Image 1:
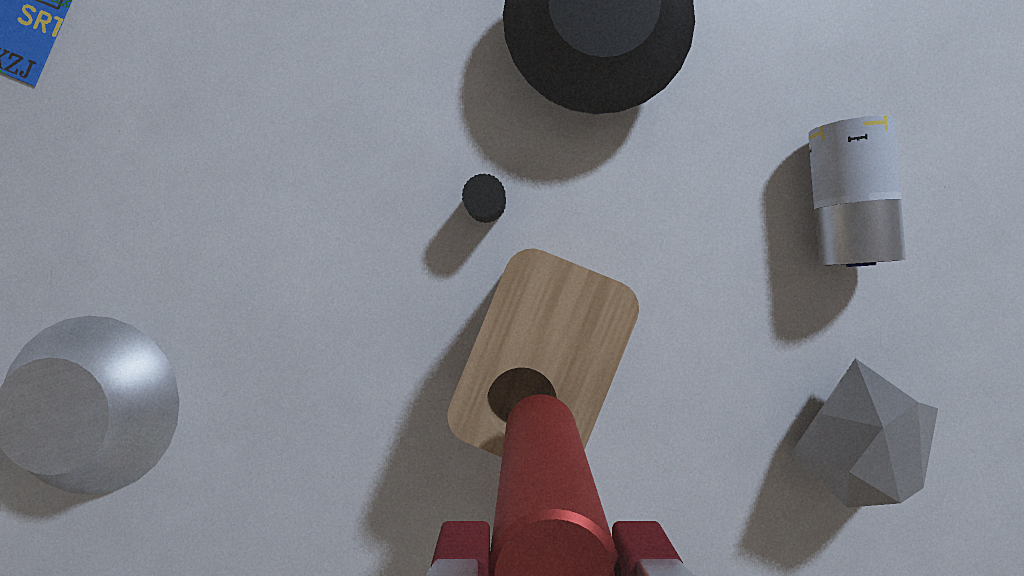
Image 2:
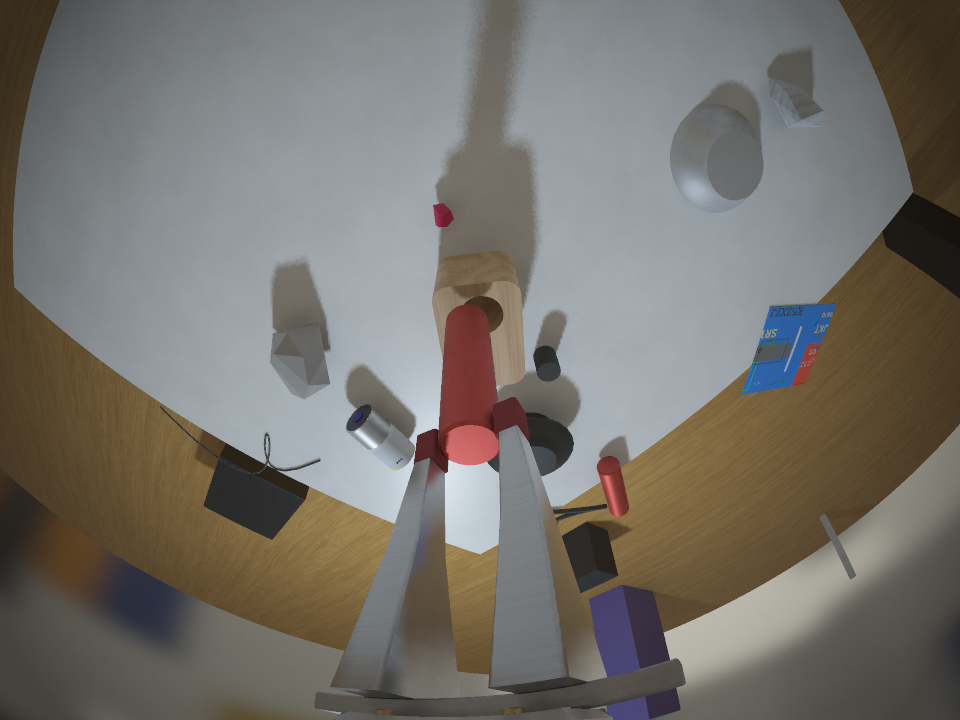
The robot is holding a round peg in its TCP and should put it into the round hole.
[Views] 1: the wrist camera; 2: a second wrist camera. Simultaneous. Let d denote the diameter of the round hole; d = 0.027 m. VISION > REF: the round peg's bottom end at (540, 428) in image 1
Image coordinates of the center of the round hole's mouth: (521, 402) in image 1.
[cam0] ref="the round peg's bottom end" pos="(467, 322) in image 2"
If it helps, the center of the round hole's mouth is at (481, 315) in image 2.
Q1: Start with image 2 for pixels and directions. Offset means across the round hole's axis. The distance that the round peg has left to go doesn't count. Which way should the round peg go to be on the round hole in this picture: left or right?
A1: right
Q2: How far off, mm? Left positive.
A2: 9 mm
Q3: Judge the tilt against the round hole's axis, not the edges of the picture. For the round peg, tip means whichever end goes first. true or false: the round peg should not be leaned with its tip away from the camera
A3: true
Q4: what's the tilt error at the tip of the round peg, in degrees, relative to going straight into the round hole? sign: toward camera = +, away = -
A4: -2°
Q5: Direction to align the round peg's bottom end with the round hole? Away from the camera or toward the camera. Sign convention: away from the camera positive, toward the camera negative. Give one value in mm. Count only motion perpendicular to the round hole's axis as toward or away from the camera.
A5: 3
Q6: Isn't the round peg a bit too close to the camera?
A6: Yes
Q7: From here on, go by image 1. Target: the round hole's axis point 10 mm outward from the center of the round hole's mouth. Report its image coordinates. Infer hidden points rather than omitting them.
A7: (522, 408)
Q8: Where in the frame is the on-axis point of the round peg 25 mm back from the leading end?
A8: (542, 451)
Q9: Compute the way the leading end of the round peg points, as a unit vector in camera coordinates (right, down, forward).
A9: [0.03, -0.01, 1.00]
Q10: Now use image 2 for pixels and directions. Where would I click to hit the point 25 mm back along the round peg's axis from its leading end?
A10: (467, 345)
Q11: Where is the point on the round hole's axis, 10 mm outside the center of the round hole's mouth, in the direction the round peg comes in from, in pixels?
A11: (482, 324)
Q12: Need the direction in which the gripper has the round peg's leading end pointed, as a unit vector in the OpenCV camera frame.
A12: [-0.04, -0.56, 0.83]
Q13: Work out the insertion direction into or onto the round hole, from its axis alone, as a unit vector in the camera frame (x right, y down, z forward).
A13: [-0.03, -0.59, 0.81]
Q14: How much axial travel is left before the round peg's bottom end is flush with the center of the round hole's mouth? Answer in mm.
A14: 13 mm
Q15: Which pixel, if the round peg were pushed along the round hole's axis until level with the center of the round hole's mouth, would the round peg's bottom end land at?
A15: (467, 312)
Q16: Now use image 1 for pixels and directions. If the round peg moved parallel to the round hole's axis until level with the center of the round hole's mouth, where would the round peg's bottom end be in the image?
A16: (538, 419)
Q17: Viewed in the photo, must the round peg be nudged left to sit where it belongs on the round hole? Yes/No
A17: Yes
